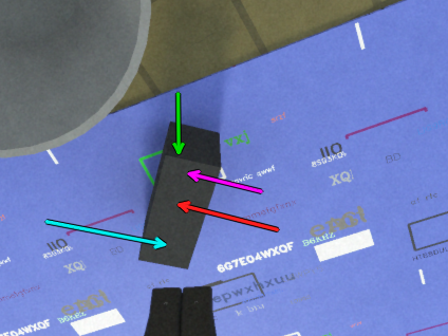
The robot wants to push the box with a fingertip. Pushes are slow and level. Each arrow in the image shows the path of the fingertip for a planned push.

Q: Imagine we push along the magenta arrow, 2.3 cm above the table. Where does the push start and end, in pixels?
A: From (261, 191) to (189, 173)

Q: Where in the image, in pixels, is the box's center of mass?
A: (179, 196)

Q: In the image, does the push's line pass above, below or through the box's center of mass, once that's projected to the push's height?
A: Above it

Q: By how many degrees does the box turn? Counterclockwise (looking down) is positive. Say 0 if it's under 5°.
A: 33
